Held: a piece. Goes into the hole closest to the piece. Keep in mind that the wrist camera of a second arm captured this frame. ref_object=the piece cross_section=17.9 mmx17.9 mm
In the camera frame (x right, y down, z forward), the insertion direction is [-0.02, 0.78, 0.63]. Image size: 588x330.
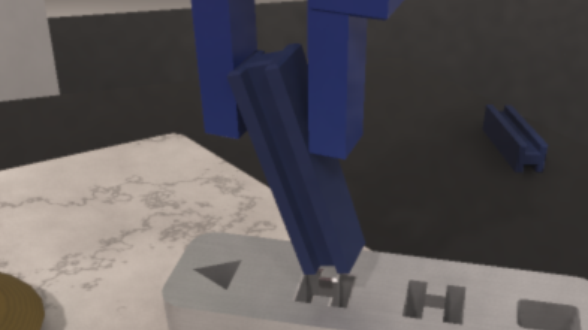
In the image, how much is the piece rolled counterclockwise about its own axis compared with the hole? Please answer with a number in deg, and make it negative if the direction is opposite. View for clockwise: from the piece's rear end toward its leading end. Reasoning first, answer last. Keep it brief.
Across its leading end, its midline runs from [315, 261] to [356, 260]
Matched to the hole, that would run from [314, 263] to [356, 258]
So it's rolled about 9° clockwise
Answer: -9
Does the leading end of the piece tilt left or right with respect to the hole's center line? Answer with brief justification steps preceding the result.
Leading end at [335, 260]
50 mm back along its center line: [291, 135]
If it were straight, that would be at [337, 134]
The difference has a component of 47.0 px left
At about 3.15 px/mm, that's 47.0 / 3.15 = 14.9 mm
Its rear end leans asin(14.9 / 50) = 17° that way, so its leading end points right
Answer: Right
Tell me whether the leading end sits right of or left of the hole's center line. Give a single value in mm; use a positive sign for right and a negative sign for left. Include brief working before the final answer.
Leading end at [335, 260], hole at [325, 286]
Gap along the axis ≈ 12.3 mm
Pushed straight in, it lands at [335, 287]
Its miss has a component of 9.6 px right
Scale that way ≈ 2.72 px/mm
Offset = 9.6 / 2.72 = 3.5 mm
Answer: 3.5
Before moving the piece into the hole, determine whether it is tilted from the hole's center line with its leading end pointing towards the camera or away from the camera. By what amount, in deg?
4° towards
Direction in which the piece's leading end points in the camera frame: [0.28, 0.79, 0.55]
